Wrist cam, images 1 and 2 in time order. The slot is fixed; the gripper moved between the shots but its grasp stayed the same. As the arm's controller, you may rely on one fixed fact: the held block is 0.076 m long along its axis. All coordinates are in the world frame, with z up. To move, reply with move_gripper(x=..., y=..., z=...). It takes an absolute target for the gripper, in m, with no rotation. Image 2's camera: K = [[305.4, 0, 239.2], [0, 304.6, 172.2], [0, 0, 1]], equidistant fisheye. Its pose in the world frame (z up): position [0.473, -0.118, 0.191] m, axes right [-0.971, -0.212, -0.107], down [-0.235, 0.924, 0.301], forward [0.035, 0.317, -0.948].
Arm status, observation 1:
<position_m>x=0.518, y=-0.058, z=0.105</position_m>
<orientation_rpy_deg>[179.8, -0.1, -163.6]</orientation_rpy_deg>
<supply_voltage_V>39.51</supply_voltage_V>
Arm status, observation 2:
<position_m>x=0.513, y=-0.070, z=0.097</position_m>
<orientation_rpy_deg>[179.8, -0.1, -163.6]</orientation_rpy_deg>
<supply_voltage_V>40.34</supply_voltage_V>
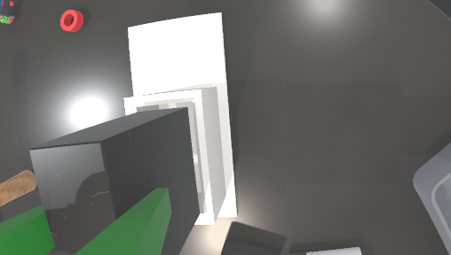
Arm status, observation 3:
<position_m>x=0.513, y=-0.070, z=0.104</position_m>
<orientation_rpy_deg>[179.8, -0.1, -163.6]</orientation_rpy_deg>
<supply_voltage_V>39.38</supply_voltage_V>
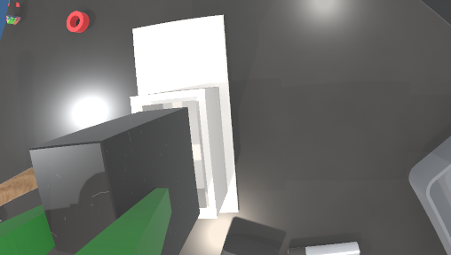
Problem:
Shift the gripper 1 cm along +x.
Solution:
move_gripper(x=0.523, y=-0.070, z=0.104)

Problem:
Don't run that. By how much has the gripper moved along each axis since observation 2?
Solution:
x=0.000, y=0.000, z=0.007
